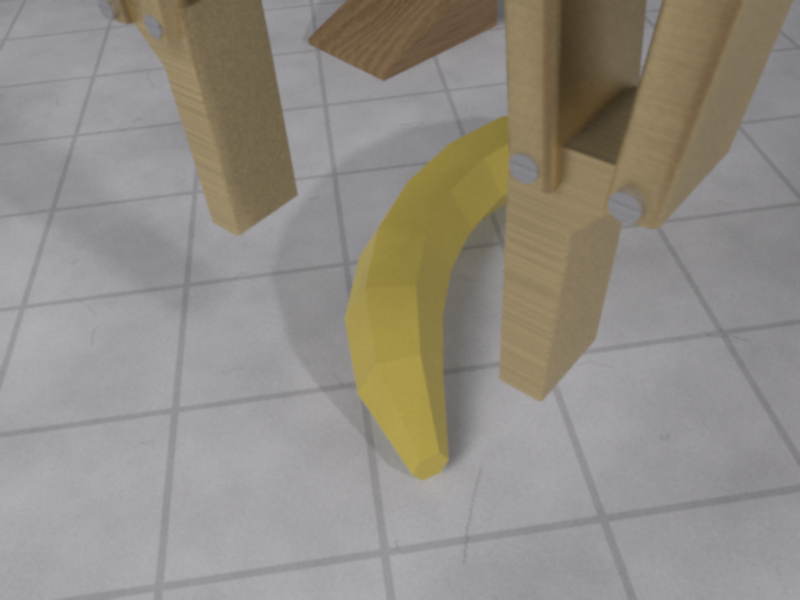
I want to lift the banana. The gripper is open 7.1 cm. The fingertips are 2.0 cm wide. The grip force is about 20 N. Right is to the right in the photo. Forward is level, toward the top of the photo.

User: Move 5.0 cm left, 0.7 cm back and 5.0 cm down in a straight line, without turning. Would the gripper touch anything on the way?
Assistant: No.
